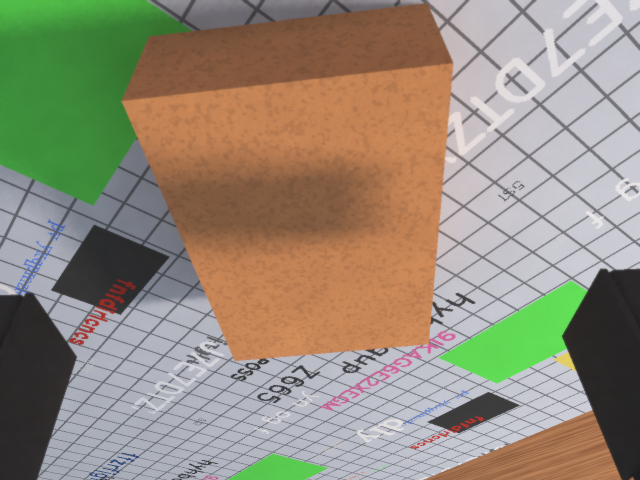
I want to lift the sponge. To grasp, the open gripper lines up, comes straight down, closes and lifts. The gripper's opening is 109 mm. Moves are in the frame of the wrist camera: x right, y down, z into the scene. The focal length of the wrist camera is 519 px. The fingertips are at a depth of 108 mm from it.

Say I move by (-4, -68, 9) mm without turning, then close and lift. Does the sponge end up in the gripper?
Yes.

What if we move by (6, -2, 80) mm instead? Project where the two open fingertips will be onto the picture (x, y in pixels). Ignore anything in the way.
(185, 283) and (484, 270)
